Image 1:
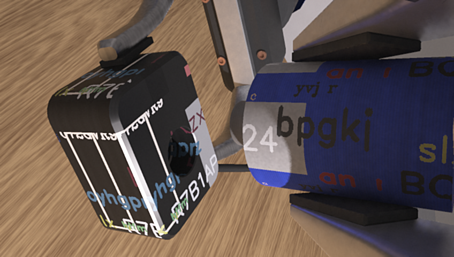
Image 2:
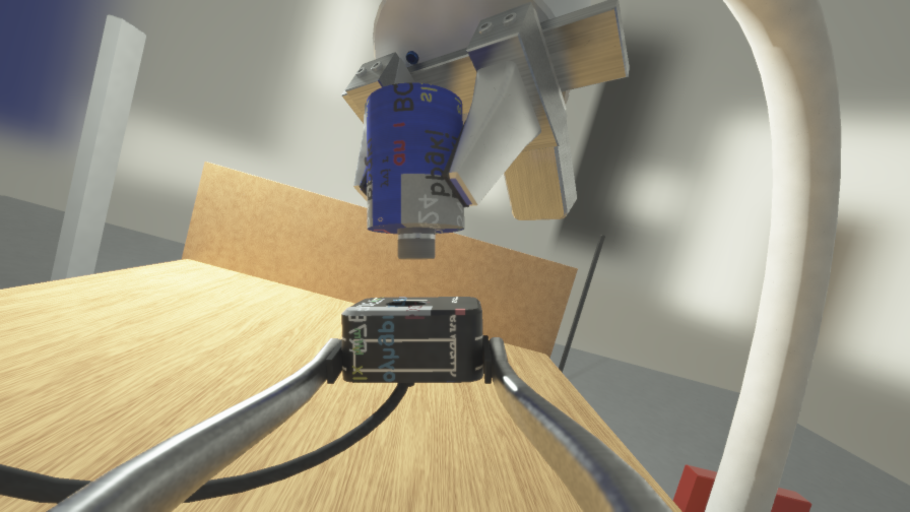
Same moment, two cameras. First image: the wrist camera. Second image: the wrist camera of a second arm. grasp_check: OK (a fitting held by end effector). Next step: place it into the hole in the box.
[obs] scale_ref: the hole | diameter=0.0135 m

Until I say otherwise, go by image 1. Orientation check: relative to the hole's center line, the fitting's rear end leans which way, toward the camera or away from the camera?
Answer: toward

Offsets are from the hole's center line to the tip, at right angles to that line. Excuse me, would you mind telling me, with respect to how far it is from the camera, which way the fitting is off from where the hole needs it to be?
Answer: Too far from the camera

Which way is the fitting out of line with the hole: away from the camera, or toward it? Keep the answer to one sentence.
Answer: It is out of line away from the camera.
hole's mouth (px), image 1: [183, 151]
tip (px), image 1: [240, 122]
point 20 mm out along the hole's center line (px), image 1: [250, 154]
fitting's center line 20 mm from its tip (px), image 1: [314, 126]
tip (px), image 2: [416, 258]
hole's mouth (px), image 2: [406, 303]
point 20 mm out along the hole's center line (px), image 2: [405, 244]
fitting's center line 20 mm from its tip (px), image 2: [416, 196]
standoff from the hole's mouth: 15.2 mm
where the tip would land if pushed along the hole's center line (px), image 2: [417, 306]
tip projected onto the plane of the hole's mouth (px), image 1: [192, 122]

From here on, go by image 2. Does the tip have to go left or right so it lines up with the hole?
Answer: left

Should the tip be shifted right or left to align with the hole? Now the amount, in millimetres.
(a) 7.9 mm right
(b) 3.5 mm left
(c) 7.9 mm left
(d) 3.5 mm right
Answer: b
